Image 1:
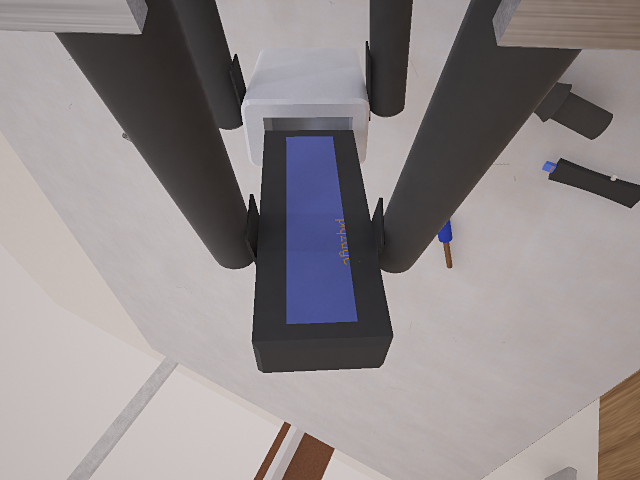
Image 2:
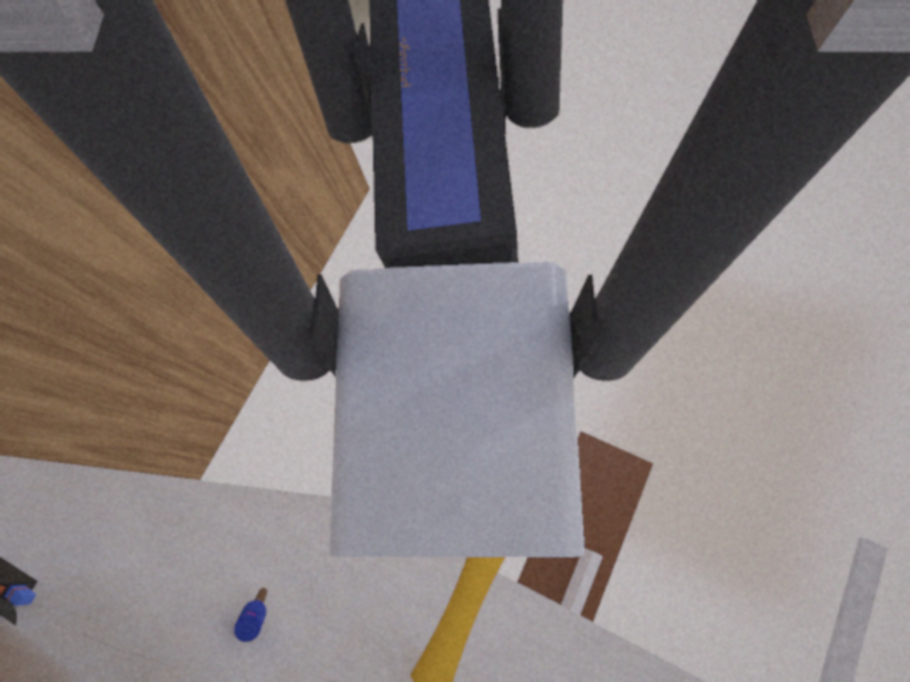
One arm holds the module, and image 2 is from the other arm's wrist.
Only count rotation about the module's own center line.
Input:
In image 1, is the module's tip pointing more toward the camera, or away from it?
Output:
Away
